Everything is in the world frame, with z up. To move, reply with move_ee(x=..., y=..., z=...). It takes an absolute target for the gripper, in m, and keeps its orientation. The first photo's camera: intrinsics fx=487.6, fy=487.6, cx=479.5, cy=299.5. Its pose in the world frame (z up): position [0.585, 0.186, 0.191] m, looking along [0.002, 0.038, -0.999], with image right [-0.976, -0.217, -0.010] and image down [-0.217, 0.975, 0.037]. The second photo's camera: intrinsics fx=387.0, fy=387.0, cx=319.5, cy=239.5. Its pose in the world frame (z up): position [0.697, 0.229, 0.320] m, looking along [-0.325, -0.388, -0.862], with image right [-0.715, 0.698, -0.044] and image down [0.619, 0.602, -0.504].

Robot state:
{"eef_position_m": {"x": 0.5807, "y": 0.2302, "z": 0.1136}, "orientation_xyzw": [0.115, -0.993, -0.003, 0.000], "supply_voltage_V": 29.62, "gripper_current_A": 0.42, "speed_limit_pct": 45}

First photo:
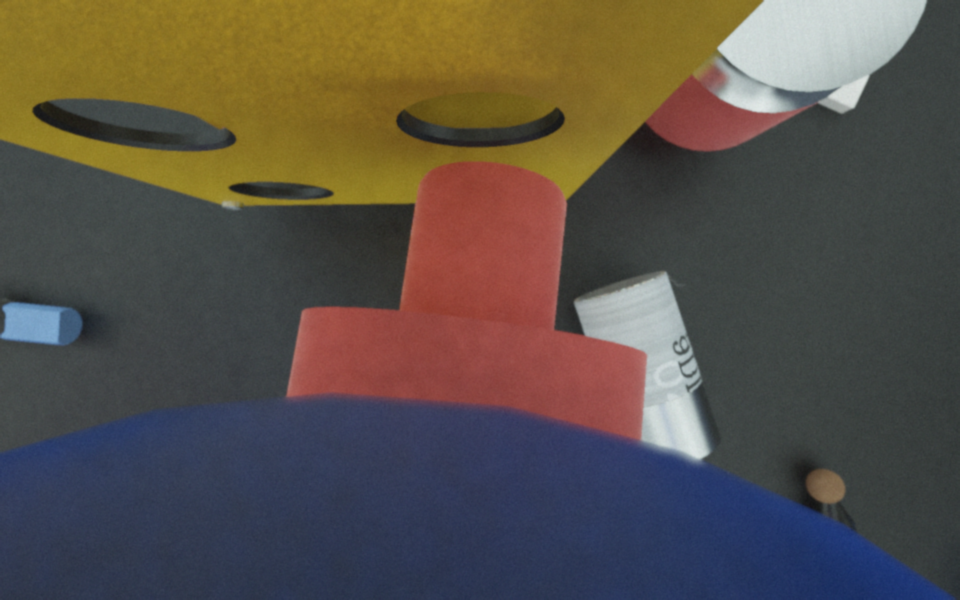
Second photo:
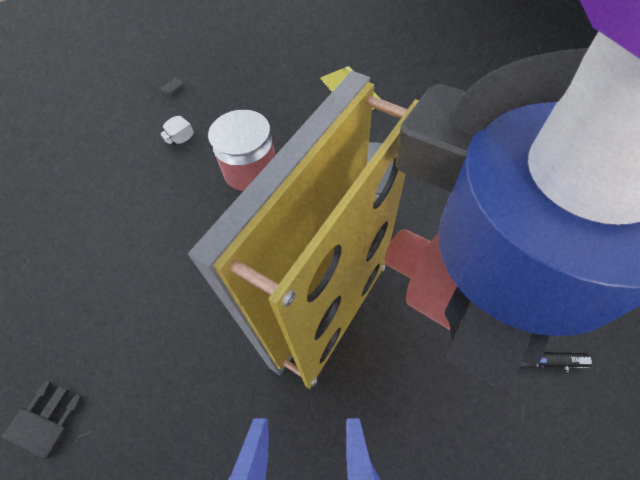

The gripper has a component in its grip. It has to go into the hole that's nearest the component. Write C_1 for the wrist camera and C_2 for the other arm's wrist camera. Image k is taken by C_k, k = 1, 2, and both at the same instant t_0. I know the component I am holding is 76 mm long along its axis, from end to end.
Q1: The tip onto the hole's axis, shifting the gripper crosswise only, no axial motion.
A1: move_ee(x=0.5826, y=0.2307, z=0.1126)
